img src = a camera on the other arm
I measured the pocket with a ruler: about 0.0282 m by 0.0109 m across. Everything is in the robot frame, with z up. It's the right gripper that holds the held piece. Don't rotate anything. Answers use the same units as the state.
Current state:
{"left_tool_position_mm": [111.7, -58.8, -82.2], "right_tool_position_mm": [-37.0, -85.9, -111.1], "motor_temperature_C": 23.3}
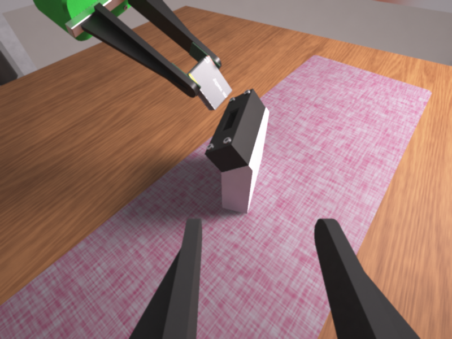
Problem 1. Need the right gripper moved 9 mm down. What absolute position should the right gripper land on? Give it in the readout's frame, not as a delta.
[-37.0, -85.9, -120.1]

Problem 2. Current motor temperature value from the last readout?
23.3 C
